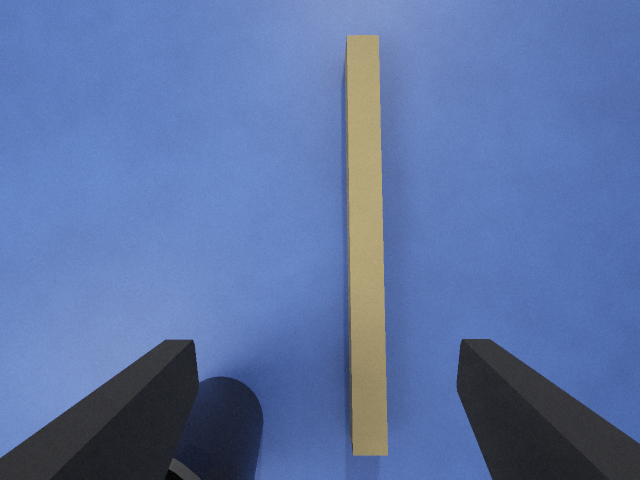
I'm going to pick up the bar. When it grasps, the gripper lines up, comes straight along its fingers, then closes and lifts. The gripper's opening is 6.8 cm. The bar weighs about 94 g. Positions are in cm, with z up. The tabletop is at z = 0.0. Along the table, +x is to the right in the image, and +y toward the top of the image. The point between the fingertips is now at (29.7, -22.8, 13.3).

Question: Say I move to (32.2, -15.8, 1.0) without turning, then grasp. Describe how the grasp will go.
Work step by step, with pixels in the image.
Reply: Open fingertips: (312, 195) and (425, 194)
Their height above the table: 1.0 cm
Way in: clear.
The fingers overlap it by 1.6 cm from their tips.
Width at the pads: 1.8 cm
Once gripped, the pads press on it head-on.
Weight: about 94 g
Center of mass: (364, 237)
The pads can hold that.
Answer: It's held firmly, and lifts cleanly.
